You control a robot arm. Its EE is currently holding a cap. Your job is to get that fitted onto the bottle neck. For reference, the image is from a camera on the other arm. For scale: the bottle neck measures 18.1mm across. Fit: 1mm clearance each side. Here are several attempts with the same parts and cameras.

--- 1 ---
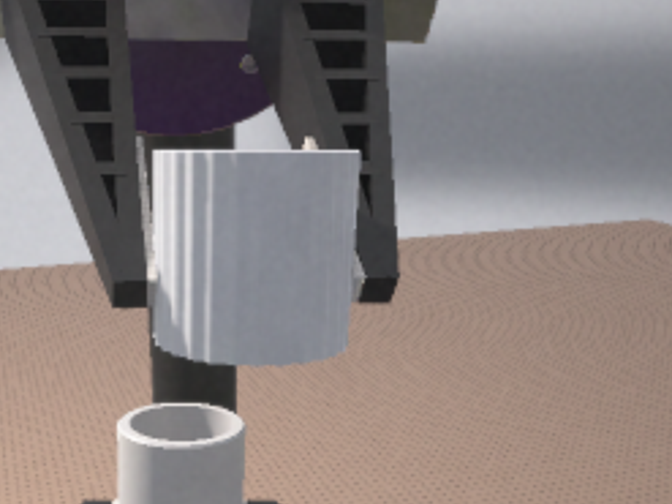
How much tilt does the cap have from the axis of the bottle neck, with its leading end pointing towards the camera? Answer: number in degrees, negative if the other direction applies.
-0.1

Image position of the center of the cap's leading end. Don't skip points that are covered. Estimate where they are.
[249, 340]

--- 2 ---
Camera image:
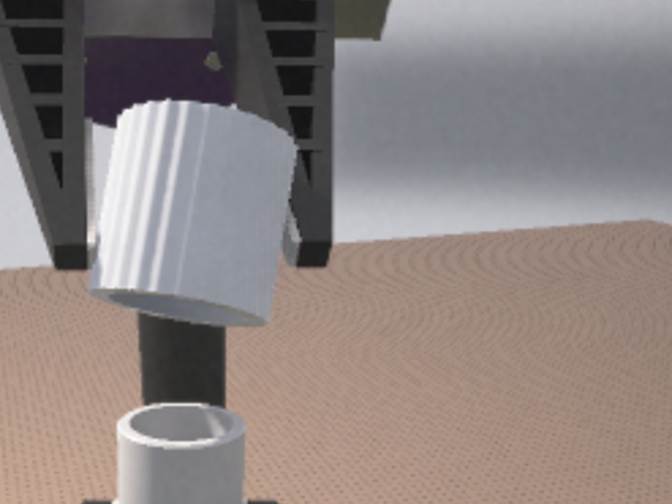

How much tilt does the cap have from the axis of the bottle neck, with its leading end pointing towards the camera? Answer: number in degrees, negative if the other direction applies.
+19.4

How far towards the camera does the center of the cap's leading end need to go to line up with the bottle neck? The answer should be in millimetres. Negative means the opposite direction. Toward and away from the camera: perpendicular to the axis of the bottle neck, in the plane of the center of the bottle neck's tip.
+5.2

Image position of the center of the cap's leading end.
[177, 309]

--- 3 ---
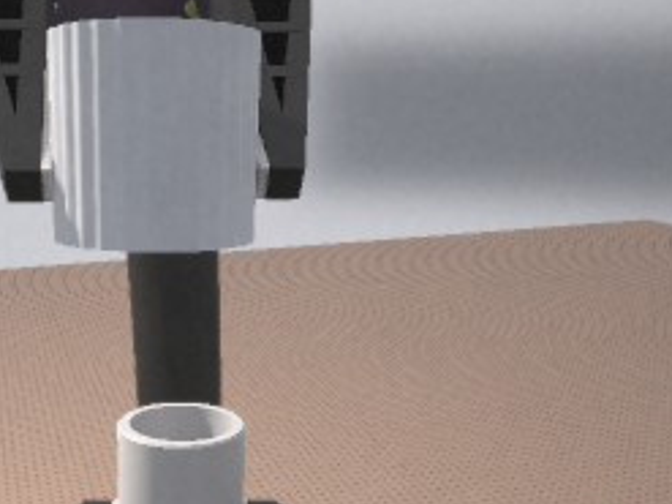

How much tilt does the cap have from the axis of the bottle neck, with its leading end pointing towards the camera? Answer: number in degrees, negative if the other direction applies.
+0.5

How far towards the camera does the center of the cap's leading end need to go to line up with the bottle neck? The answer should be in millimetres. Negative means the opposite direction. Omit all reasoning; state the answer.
-0.7

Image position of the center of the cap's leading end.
[154, 239]

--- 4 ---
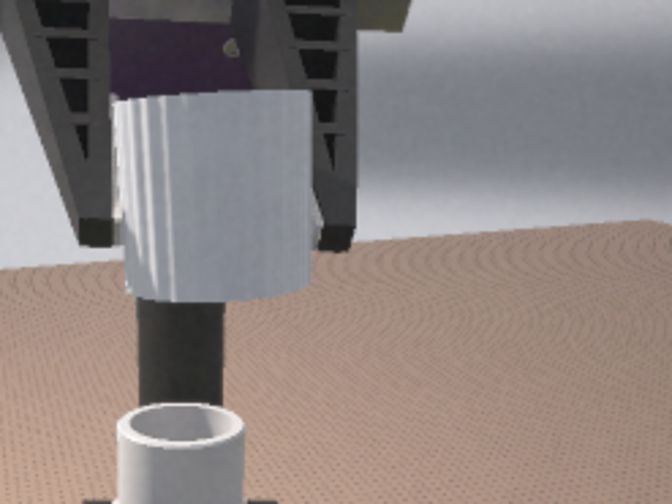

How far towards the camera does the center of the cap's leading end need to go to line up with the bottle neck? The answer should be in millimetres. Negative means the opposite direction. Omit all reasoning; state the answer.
+5.8

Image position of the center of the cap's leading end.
[217, 284]

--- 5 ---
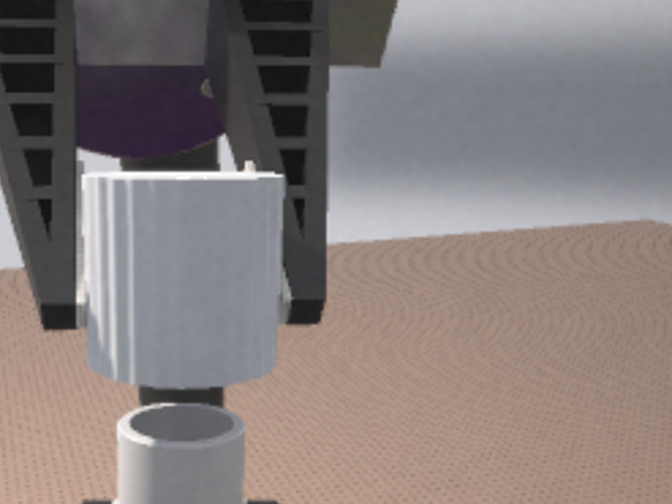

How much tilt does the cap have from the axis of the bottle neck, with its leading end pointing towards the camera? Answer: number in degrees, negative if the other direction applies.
0.0

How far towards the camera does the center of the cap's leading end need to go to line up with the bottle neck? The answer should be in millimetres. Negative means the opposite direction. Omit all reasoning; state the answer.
0.0

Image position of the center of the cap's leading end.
[181, 360]

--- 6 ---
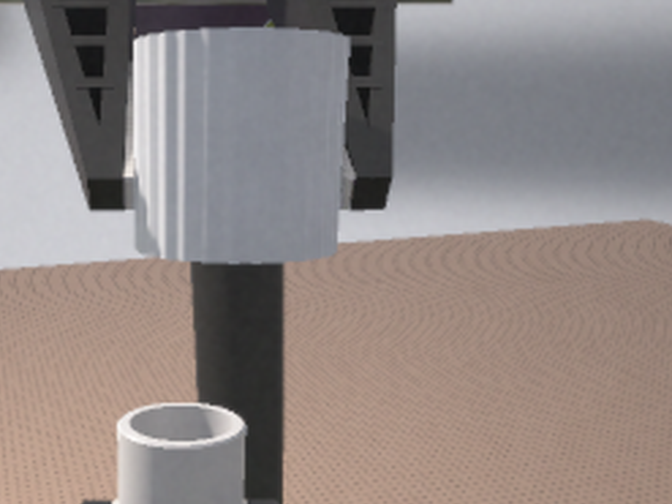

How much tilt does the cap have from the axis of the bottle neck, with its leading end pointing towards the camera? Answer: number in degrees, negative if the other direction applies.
0.0

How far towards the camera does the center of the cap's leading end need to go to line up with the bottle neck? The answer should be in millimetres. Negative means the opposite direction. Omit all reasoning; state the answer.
-1.5

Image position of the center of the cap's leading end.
[234, 249]

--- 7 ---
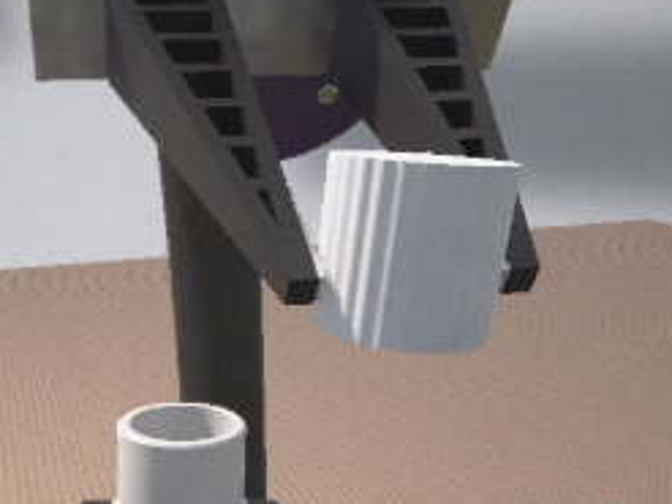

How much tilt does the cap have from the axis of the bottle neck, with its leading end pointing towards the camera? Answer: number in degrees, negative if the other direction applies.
-2.1

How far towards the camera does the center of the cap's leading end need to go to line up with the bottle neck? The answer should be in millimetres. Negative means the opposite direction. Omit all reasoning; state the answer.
+16.6

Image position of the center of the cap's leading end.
[396, 328]

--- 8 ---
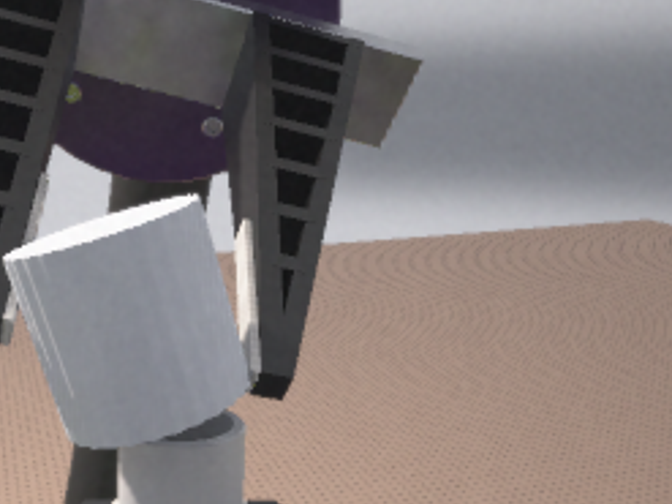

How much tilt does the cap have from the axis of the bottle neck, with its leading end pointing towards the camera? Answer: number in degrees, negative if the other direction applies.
-1.1

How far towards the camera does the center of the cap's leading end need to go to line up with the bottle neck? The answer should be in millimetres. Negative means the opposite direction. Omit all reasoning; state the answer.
-3.5

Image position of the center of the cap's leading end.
[158, 403]
